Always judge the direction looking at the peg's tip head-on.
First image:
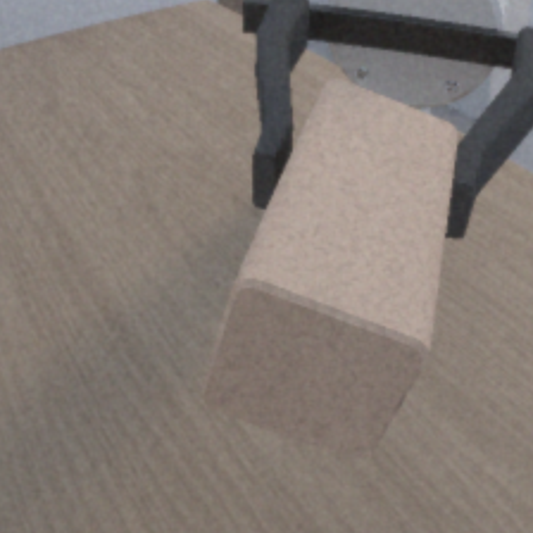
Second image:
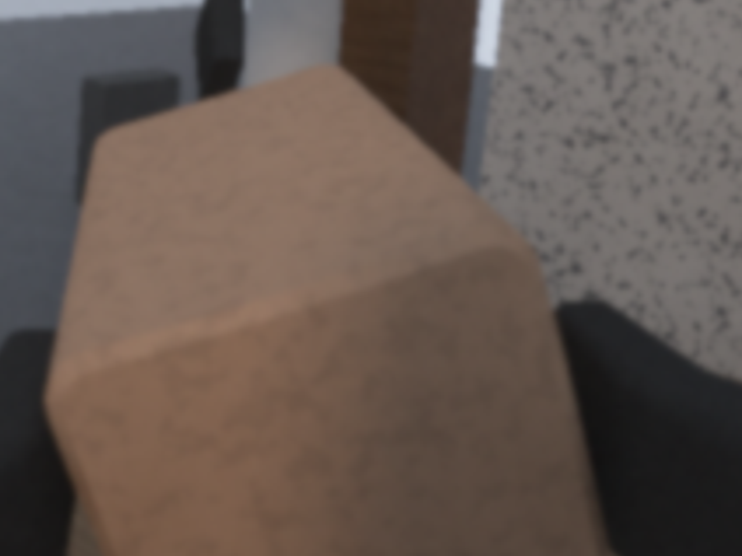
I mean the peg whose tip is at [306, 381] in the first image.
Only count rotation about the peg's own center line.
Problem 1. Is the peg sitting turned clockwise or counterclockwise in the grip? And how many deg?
Clockwise, 16°

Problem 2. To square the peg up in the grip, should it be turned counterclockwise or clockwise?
Counterclockwise
